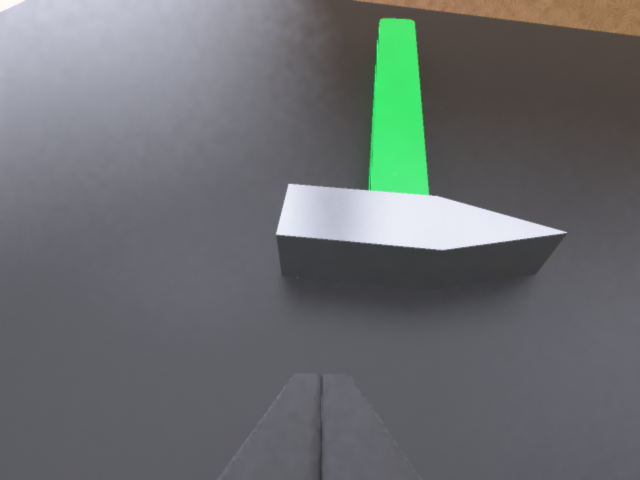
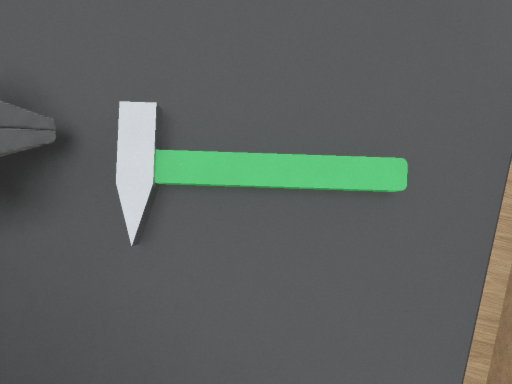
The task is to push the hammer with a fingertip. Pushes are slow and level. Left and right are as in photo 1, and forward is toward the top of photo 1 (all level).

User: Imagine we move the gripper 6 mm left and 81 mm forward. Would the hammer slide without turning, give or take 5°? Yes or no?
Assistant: No

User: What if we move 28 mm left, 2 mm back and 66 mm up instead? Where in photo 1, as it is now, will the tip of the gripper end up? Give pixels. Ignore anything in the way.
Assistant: (99, 221)
